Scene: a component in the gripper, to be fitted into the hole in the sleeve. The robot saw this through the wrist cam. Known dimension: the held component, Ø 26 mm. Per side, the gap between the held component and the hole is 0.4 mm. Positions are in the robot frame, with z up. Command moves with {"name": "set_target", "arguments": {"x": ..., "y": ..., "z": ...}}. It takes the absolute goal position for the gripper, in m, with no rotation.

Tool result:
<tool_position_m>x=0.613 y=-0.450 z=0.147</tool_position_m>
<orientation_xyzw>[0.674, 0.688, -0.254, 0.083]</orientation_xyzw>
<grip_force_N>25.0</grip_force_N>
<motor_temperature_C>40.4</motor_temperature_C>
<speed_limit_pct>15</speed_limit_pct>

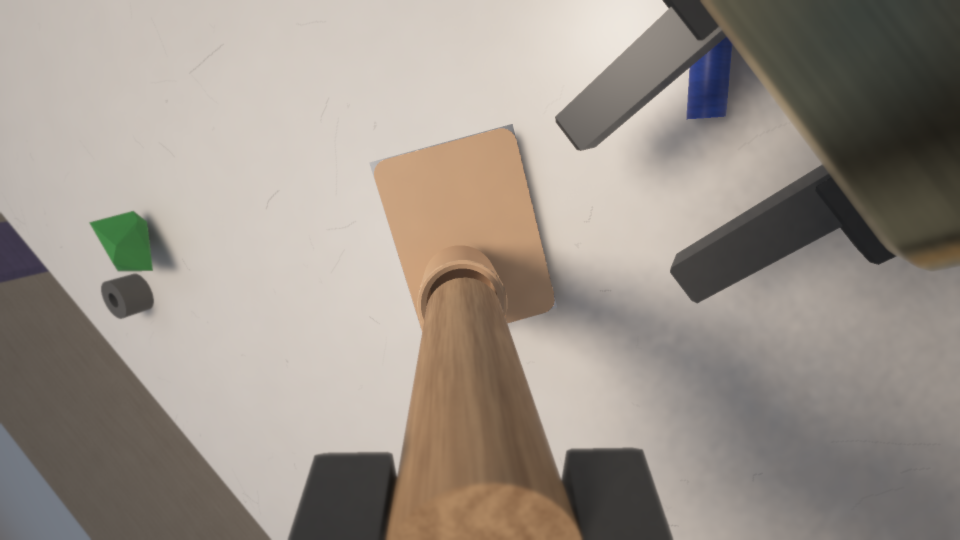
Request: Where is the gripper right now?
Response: x=0.613 y=-0.450 z=0.147

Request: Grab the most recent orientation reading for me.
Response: [0.674, 0.688, -0.254, 0.083]
